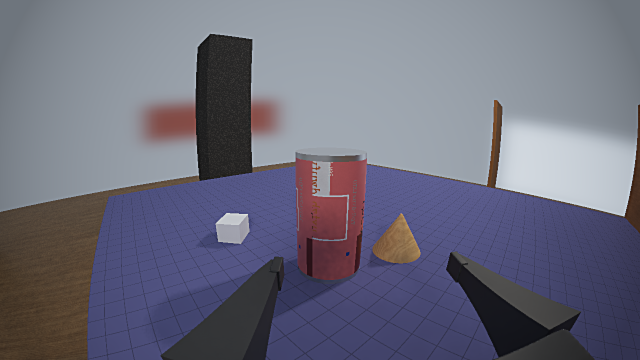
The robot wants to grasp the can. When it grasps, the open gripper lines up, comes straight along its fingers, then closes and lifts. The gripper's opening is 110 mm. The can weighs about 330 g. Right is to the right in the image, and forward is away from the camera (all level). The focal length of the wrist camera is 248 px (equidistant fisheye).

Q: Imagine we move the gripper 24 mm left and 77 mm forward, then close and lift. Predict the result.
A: It slips out as the fingers close.

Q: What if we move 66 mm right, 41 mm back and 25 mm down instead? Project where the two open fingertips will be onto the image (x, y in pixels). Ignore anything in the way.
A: (397, 338) and (533, 305)

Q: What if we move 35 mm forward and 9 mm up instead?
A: (289, 230) and (430, 229)

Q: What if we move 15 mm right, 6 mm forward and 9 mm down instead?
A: (308, 272) and (458, 264)

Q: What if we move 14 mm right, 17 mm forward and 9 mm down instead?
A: (307, 264) and (450, 258)

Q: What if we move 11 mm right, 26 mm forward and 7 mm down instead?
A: (303, 255) and (443, 251)

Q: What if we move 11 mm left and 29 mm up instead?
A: (263, 223) and (442, 222)

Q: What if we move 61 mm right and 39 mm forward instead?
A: (369, 238) and (484, 232)

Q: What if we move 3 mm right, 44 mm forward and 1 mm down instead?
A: (294, 237) and (427, 235)
